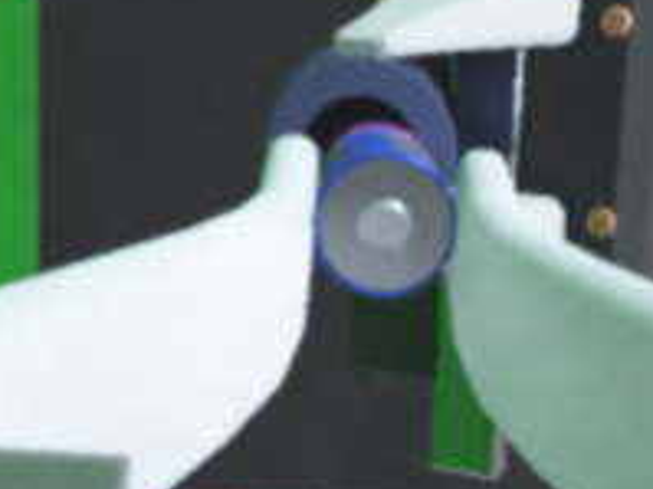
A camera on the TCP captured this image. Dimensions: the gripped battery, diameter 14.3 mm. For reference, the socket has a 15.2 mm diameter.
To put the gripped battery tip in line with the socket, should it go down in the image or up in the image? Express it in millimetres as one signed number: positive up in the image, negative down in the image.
3
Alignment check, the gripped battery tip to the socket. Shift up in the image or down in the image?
up
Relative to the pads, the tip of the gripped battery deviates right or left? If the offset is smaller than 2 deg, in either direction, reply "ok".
ok
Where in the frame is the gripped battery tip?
(375, 177)
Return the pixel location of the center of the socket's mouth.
(359, 152)
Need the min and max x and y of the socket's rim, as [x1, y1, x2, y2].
[301, 94, 417, 210]
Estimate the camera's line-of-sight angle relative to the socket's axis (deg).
4
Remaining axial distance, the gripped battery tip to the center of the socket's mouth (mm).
Can't tell exactly from nearly end-on: about 0 to 8 mm. A side view would settle it.
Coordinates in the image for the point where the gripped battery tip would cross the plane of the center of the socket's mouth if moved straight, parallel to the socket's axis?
(375, 176)
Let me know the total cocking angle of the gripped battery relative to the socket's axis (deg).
0
